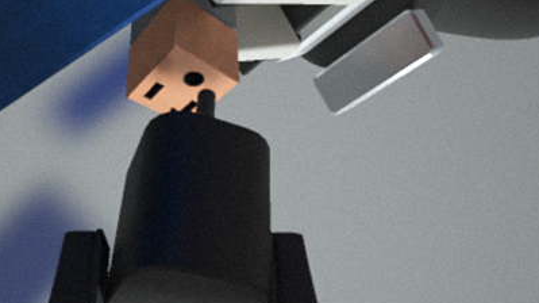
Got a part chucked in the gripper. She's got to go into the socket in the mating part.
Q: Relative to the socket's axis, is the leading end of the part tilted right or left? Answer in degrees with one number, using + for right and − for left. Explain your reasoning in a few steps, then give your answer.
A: Leading end at [198, 108]
50 mm back along its center line: [183, 283]
If it were straight, that would be at [200, 289]
The difference has a component of 17.0 px left
At about 4.56 px/mm, that's 17.0 / 4.56 = 3.7 mm
Its rear end leans asin(3.7 / 50) = 4° that way, so its leading end points right
Final answer: 4

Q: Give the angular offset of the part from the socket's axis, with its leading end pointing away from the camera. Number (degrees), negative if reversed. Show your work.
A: If it were straight, the part would be seen about 51° from end-on
It's seen about 47° from end-on
Its rear end leans 51 - 47 = 4° toward the camera, so its leading end points away from the camera
Final answer: 4

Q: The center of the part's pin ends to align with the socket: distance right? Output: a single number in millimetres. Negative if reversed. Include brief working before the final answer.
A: Leading end at [198, 108], socket at [181, 90]
Gap along the axis ≈ 11.8 mm
Pushed straight in, it lands at [198, 75]
Its miss has a component of 17.0 px right
Scale that way ≈ 3.49 px/mm
Offset = 17.0 / 3.49 = 4.9 mm
Final answer: -4.9

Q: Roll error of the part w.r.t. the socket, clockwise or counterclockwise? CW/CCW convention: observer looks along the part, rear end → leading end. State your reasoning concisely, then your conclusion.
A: Across its leading end, its midline runs from [173, 101] to [222, 116]
Matched to the socket, that would run from [177, 96] to [218, 121]
So it's rolled about 17° counterclockwise
Final answer: Counterclockwise

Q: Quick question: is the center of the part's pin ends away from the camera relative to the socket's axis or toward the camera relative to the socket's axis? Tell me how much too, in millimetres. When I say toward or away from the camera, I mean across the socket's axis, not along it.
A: Toward, 6.3 mm

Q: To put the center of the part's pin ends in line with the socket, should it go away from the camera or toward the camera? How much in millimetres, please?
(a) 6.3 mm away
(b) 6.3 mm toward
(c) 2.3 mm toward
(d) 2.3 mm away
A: a
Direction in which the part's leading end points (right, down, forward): [0.07, -0.88, 0.48]
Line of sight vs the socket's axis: 49°
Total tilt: 6°
